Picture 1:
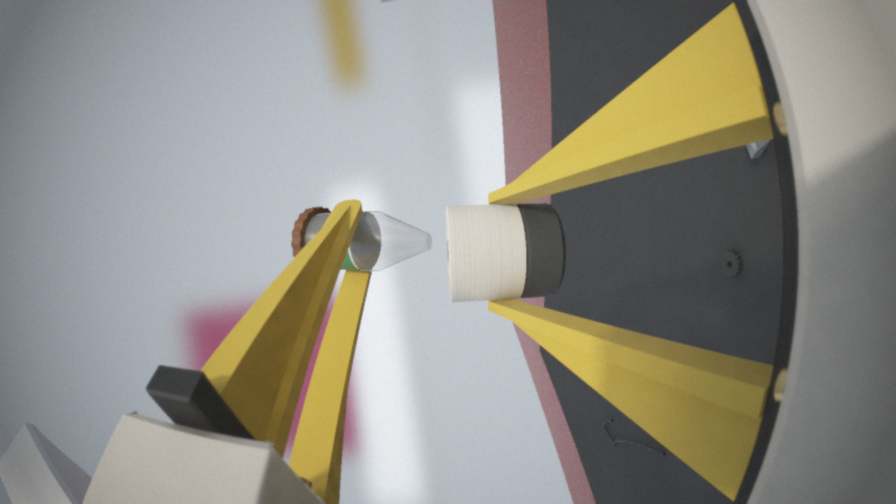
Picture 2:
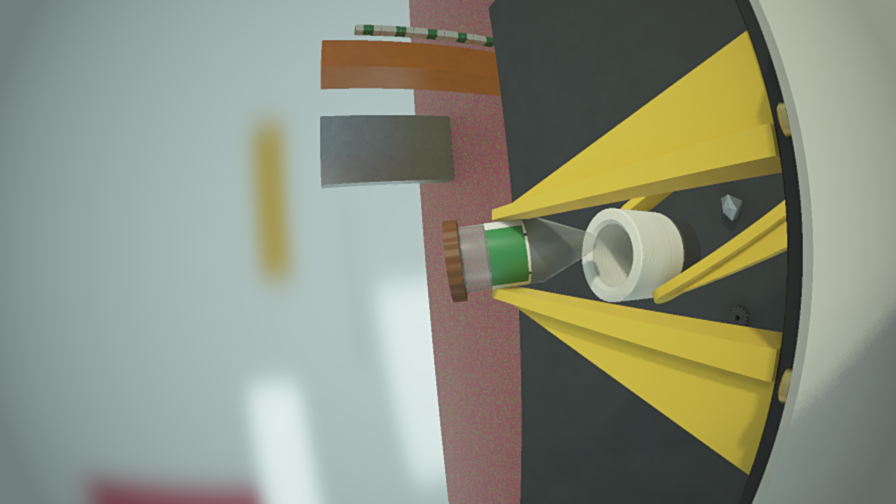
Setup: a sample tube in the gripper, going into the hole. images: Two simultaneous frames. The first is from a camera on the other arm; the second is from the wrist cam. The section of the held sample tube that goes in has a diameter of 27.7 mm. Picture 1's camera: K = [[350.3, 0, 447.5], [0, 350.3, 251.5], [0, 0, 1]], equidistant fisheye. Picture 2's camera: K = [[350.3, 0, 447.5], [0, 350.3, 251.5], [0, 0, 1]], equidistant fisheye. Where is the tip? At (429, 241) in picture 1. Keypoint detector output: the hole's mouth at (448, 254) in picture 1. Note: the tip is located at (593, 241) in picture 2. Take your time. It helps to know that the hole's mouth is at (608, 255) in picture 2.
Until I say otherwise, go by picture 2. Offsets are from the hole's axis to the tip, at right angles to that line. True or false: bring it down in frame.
True
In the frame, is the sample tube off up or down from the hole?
up
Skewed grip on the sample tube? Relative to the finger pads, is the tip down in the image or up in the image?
up
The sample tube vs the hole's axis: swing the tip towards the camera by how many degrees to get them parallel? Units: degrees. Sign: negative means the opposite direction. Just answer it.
-19
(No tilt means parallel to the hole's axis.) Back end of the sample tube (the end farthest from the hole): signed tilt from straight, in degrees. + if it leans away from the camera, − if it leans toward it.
19°
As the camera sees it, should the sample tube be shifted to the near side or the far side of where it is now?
the near side
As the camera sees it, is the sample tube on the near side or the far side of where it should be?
the far side
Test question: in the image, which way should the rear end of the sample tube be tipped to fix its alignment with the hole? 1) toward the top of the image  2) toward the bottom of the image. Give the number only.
1
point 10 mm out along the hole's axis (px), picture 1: (424, 255)
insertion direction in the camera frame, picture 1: [1.00, -0.04, 0.02]
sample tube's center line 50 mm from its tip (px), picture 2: (480, 257)
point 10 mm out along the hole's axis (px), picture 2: (591, 255)
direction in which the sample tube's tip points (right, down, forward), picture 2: [0.99, -0.14, -0.07]
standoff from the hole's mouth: 7.9 mm
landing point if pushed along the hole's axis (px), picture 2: (606, 241)
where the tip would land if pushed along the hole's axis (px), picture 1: (447, 240)
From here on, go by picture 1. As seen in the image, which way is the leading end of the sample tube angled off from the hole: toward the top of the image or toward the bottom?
bottom
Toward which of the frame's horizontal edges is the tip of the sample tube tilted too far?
Toward the bottom edge
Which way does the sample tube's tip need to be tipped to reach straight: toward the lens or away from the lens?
Away from the lens, by 20°.
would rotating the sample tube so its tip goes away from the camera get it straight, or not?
yes
